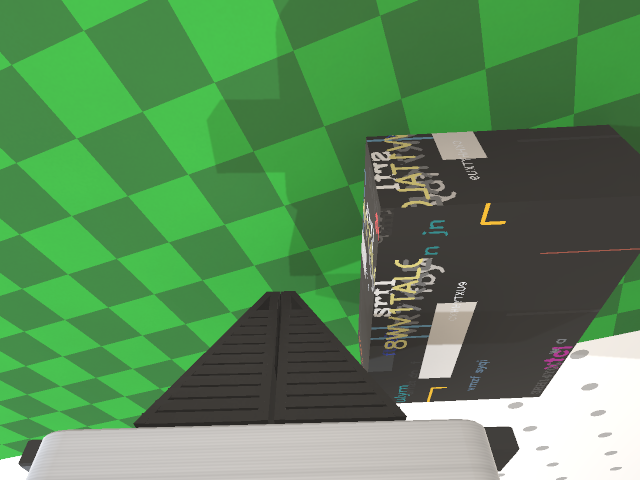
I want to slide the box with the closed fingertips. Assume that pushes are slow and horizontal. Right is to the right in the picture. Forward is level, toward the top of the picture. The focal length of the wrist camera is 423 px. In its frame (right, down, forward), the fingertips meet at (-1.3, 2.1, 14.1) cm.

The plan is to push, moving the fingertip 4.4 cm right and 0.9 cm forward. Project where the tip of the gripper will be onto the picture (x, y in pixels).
(417, 281)

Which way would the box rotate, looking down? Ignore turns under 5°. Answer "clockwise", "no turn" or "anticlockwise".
no turn
